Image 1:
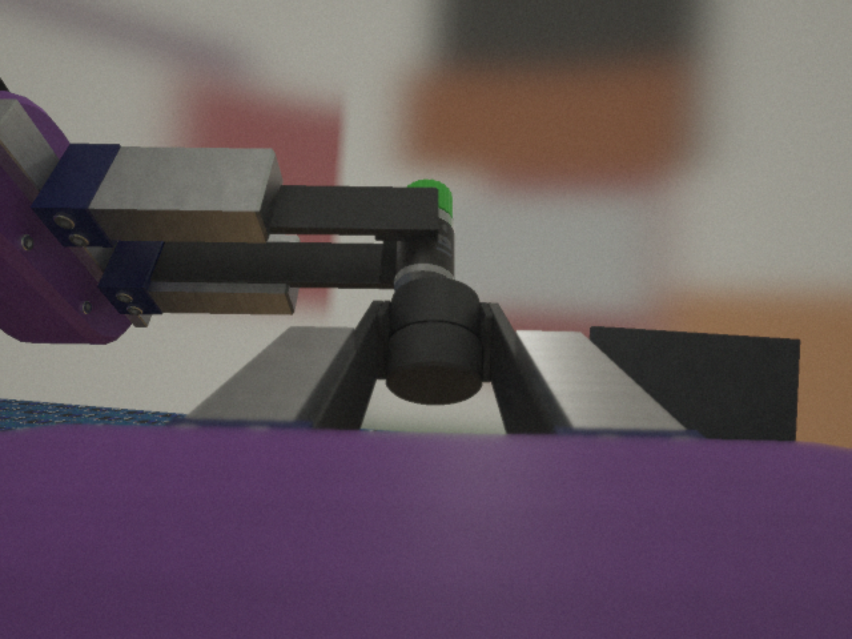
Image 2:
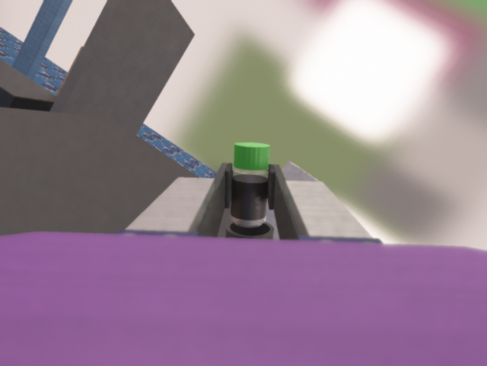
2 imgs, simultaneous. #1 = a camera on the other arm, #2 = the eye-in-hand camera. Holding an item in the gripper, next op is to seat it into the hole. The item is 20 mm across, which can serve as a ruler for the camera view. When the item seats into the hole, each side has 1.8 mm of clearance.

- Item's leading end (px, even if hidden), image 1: (424, 294)
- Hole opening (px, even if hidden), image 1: (435, 303)
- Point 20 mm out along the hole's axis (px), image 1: (436, 255)
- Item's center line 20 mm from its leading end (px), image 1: (425, 247)
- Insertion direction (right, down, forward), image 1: [-0.03, 0.84, -0.54]
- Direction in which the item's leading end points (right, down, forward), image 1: [-0.02, 0.84, -0.54]
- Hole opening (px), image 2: (250, 227)
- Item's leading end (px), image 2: (247, 222)
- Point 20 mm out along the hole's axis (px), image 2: (251, 194)
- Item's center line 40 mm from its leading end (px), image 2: (251, 151)
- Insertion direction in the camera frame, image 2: [-0.05, 0.97, 0.24]
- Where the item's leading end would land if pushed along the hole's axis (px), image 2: (247, 229)
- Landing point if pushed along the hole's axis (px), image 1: (423, 306)
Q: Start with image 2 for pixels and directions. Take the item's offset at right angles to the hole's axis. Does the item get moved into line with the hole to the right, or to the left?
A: right
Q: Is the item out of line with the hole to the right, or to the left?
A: left
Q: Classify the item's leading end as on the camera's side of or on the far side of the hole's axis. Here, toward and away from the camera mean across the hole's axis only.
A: Camera's side
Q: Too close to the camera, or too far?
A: Too close.
